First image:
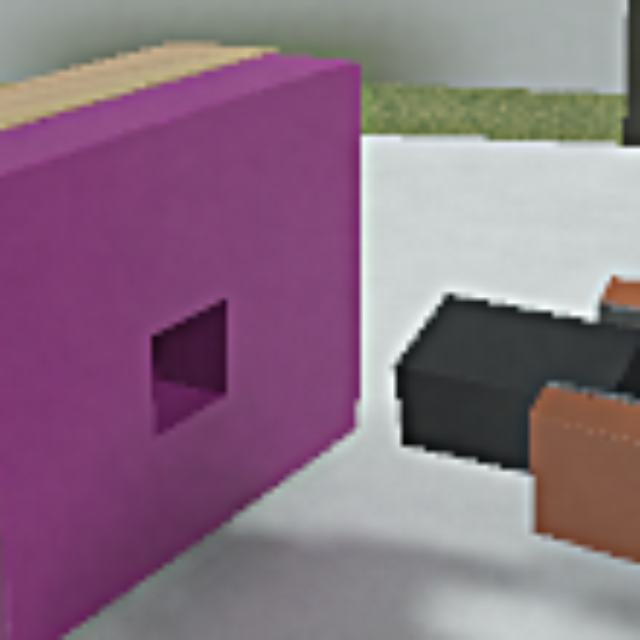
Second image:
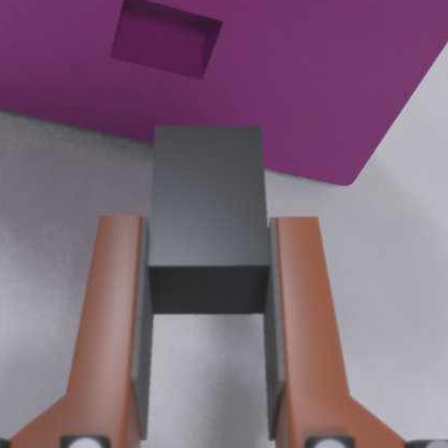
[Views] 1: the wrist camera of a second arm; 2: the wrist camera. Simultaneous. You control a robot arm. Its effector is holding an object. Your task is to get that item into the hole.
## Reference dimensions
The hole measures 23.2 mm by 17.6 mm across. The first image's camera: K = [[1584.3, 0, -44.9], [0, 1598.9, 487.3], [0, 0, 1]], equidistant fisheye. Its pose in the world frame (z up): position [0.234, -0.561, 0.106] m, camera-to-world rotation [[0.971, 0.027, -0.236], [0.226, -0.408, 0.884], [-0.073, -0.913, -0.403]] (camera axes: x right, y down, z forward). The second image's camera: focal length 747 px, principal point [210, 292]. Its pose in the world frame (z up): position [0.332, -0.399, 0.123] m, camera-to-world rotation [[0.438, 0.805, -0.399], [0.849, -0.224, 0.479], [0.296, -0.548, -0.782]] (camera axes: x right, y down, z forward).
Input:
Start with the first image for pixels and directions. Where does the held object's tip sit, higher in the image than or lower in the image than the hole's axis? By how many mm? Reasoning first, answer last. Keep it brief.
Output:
Tip at [424, 368], hole at [190, 366]
Gap along the axis ≈ 38.6 mm
Pushed straight in, it lands at [220, 328]
Its miss has a component of 43.0 px up in the image
Scale that way ≈ 5.95 px/mm
Offset = 43.0 / 5.95 = 7.2 mm
Answer: higher, 7.2 mm
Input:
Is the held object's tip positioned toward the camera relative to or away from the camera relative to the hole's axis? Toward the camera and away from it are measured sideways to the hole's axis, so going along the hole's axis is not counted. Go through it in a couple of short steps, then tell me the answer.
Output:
The first image: tip at [424, 368], hole at [190, 366]
The second image: tip at [208, 154], hole at [165, 39]
Let g be the gap along the axis, d the offset away from the first image's camera, and s the offset downward in the first image
s ≈ -7.2 mm
In the first image it looks 36.9 mm out along the axis: 0.86 g + 0.51 d + 0.01 s = 36.9
In the second image it looks 10.1 mm across the axis (right is positive): 0.83 d - 0.56 s = 10.1
Solving: g = 38.7 mm, d = 7.3 mm
Answer: away
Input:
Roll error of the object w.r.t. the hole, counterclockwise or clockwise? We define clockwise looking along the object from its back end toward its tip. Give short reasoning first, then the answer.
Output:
Across its tip, its midline runs from [420, 328] to [428, 407]
Matched to the hole, that would run from [426, 322] to [422, 413]
So it's rolled about 17° counterclockwise
Answer: counterclockwise
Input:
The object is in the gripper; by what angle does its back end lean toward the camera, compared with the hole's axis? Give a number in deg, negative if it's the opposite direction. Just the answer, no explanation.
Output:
-1
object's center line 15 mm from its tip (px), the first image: [511, 386]
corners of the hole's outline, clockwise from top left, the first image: [150, 336], [226, 298], [227, 395], [153, 438]
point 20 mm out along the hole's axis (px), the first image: [294, 388]
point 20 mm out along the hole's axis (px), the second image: [161, 96]
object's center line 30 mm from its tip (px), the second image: [208, 272]
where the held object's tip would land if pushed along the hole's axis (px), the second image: [208, 36]
